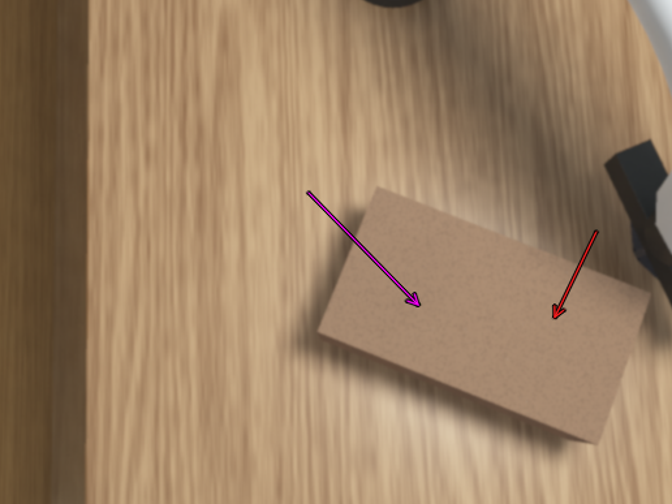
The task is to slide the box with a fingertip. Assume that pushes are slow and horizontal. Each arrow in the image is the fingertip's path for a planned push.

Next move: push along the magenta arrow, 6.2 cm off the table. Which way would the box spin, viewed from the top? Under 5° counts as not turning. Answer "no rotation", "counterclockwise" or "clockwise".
counterclockwise
